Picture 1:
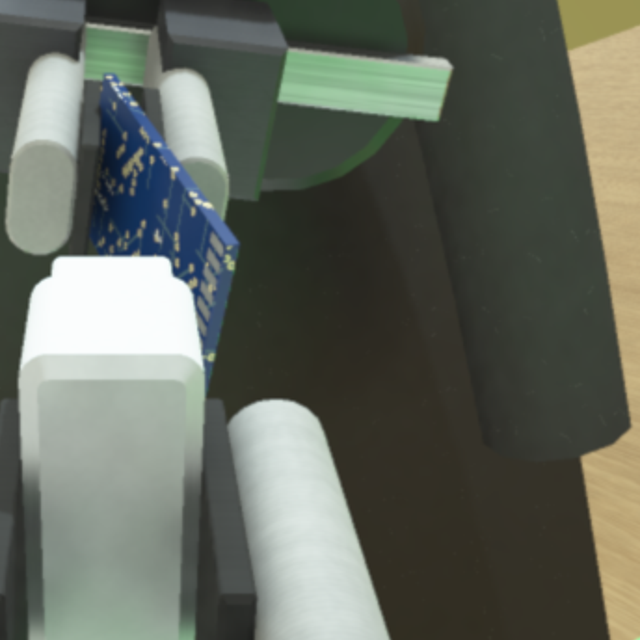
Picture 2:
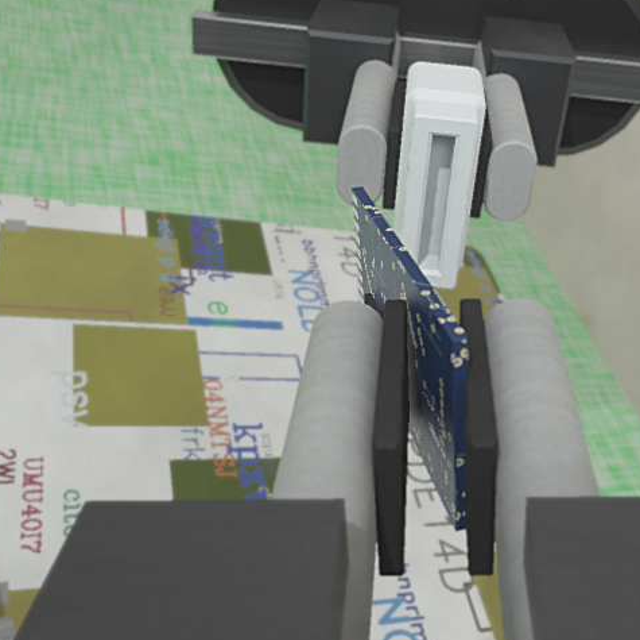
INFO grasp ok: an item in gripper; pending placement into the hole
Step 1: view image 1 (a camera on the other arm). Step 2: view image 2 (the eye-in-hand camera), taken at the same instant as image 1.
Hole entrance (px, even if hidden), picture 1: (111, 412)
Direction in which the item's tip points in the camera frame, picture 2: [-0.27, -0.38, 0.88]

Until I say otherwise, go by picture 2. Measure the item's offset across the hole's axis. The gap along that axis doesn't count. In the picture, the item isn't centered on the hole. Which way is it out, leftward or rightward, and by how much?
Leftward, 11 mm
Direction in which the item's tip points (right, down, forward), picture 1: [0.27, 0.56, -0.78]
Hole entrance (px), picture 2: (435, 207)
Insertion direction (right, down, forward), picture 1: [0.00, 0.45, -0.89]
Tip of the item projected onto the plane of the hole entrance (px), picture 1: (227, 420)

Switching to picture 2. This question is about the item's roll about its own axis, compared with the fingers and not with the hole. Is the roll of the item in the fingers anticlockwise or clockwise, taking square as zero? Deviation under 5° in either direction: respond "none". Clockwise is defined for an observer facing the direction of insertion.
none
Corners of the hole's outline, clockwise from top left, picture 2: (432, 136), (456, 138), (438, 272), (416, 270)
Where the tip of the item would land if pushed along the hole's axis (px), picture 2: (369, 205)
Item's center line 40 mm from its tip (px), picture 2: (438, 397)
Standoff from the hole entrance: 18 mm

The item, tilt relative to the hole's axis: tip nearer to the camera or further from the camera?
Further

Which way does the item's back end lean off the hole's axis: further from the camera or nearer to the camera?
Nearer
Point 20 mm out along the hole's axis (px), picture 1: (111, 324)
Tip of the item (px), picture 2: (361, 260)
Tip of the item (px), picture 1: (213, 337)
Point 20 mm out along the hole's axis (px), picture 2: (435, 268)
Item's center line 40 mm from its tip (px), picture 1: (113, 176)

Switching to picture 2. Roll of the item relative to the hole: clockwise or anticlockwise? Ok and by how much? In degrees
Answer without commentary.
Anticlockwise, 7°
